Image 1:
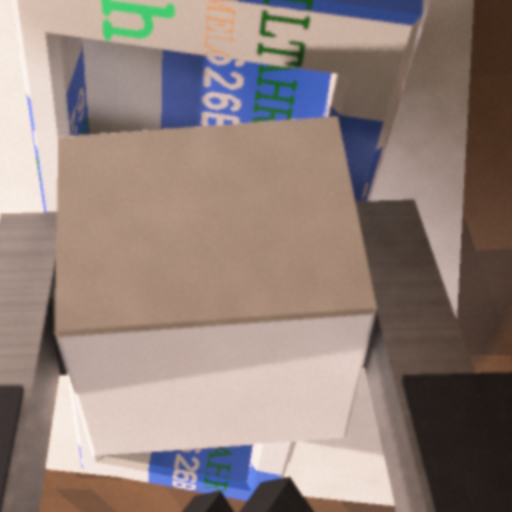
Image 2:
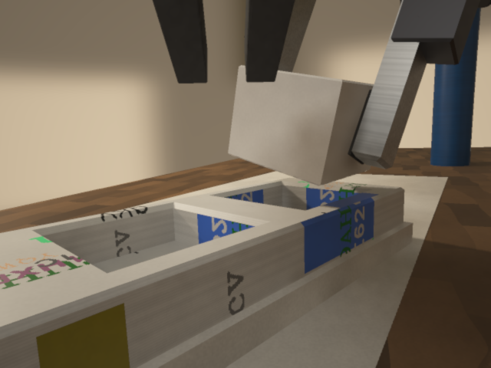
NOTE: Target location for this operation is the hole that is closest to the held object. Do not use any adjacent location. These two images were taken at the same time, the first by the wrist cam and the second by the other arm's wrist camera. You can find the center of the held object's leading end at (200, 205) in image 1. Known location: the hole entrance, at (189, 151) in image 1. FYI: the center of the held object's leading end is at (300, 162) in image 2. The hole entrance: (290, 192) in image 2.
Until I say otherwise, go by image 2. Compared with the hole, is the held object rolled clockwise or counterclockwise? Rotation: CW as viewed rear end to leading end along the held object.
counterclockwise
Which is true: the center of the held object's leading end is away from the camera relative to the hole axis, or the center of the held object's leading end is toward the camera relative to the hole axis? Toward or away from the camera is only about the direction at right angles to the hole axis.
toward
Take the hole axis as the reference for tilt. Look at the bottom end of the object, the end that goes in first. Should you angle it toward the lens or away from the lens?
toward
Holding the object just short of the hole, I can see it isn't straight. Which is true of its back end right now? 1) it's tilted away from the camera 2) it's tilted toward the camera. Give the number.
2
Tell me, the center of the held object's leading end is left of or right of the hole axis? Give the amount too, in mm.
right, 4.5 mm
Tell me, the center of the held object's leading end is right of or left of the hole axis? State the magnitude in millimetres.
right, 4.5 mm
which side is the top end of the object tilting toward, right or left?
right
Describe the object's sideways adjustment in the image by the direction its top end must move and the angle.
Left, 11°
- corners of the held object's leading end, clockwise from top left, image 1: (62, 136), (332, 116), (313, 262), (93, 278)
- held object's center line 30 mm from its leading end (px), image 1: (213, 349)
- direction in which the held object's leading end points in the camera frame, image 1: [-0.05, -0.81, 0.58]
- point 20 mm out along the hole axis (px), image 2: (290, 149)
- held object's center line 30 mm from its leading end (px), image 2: (313, 95)
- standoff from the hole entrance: 13.7 mm
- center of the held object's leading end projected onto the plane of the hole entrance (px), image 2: (300, 192)
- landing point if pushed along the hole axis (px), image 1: (212, 149)
